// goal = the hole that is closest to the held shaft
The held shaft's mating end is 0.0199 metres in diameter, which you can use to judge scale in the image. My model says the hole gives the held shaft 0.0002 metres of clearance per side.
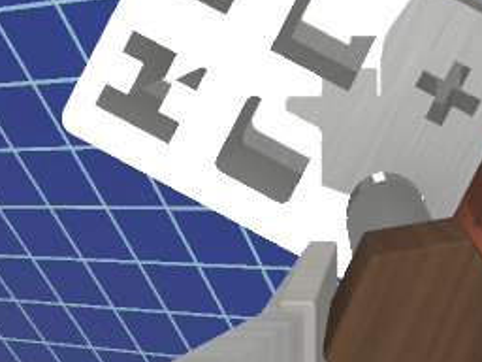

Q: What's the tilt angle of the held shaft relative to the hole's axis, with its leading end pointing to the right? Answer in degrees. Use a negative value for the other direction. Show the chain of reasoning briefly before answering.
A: Leading end at (385, 216)
30 mm back along its center line: (407, 281)
If it were straight, that would be at (369, 281)
The difference has a component of 37.5 px to the right
At about 4.93 px/mm, that's 37.5 / 4.93 = 7.6 mm
Its back end leans asin(7.6 / 30) = 15° that way, so its leading end points to the left
Answer: -15
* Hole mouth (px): (386, 212)
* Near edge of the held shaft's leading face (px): (393, 185)
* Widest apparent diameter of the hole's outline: 80 px
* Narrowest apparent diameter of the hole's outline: 79 px
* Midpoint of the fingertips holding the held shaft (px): (422, 296)
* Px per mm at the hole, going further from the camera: 3.9
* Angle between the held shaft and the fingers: 15°
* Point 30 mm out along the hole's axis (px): (370, 275)
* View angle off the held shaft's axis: 26°
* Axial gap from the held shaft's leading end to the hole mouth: 2.2 mm
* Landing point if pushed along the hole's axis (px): (386, 212)
